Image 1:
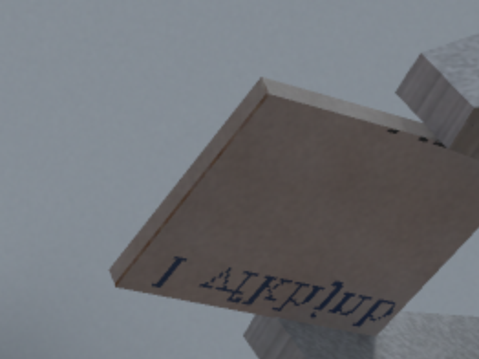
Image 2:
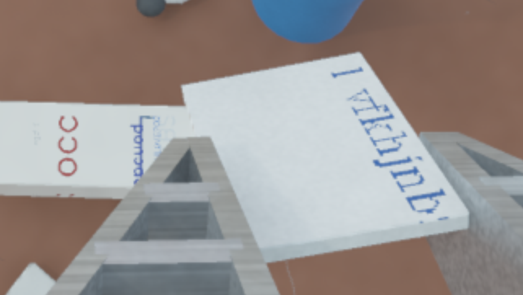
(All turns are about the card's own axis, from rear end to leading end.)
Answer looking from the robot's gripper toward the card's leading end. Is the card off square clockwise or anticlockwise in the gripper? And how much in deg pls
Anticlockwise, 11°
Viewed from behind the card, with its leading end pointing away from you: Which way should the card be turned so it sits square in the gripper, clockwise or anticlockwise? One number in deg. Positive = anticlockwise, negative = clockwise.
-11
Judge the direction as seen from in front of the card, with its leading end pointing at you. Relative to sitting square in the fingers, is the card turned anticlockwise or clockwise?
Clockwise
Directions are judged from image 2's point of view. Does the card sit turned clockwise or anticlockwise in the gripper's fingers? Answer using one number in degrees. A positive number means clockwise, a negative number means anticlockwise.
-11
